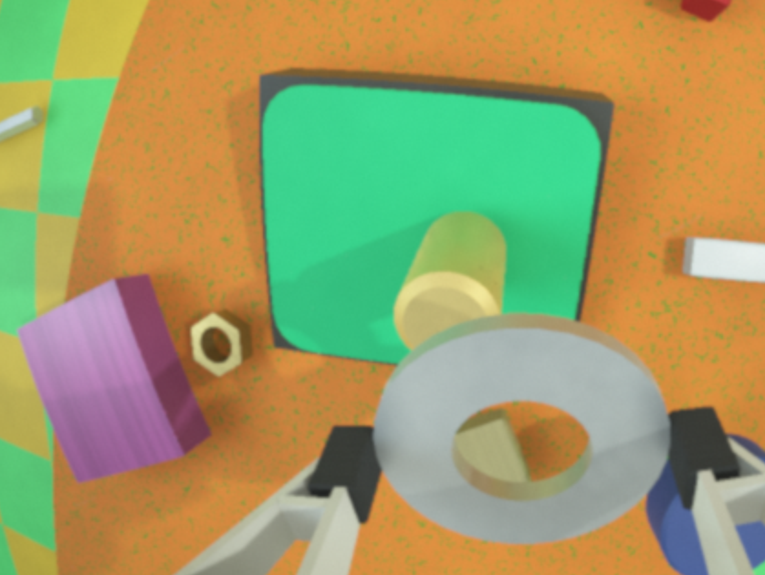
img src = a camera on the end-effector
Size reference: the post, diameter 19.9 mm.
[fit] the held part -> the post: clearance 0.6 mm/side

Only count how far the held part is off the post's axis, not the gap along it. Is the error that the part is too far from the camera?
Yes
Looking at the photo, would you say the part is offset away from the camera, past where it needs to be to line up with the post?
Yes
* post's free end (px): [445, 325]
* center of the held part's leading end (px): [522, 436]
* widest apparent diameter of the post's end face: 87 px
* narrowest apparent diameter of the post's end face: 73 px
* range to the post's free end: 10.2 cm
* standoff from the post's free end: 21.0 mm
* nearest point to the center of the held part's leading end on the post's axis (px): [428, 396]
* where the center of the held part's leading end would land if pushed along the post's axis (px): [522, 361]
